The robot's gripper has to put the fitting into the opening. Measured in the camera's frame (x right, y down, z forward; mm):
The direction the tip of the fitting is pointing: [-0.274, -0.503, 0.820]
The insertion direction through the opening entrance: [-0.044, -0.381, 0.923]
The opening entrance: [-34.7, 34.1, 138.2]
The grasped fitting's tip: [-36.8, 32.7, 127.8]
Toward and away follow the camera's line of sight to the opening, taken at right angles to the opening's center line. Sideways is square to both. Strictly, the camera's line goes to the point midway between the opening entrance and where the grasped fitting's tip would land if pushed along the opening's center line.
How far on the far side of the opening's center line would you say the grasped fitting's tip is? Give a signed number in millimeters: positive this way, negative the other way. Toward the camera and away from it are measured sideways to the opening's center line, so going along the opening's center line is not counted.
-4

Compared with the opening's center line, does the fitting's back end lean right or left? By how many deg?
Right, 16°

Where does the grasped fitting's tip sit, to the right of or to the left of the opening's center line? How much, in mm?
Left, 4 mm

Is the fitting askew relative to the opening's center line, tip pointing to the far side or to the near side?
Near side
